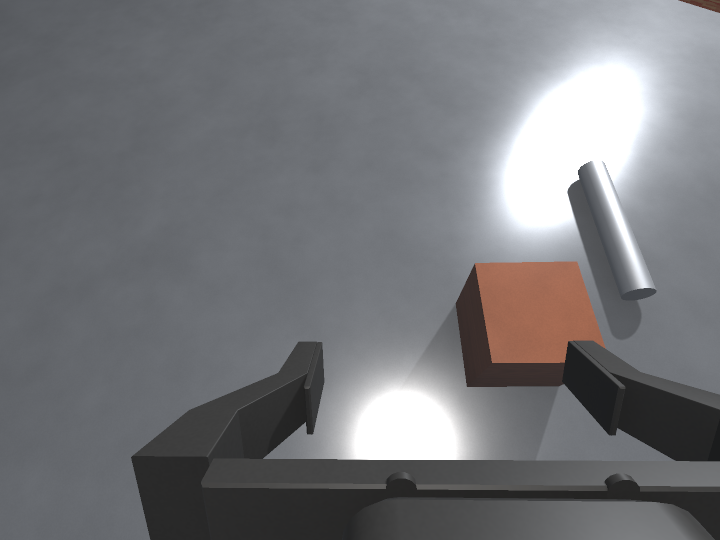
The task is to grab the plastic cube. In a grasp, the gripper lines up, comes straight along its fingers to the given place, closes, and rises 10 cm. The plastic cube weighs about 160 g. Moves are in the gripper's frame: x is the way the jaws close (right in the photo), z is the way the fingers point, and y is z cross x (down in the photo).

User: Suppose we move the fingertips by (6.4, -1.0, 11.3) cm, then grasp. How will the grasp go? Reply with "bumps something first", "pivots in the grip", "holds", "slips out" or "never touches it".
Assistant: slips out

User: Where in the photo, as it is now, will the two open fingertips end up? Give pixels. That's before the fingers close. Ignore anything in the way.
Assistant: (453, 247) and (579, 245)

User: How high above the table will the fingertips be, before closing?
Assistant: 5.2 cm
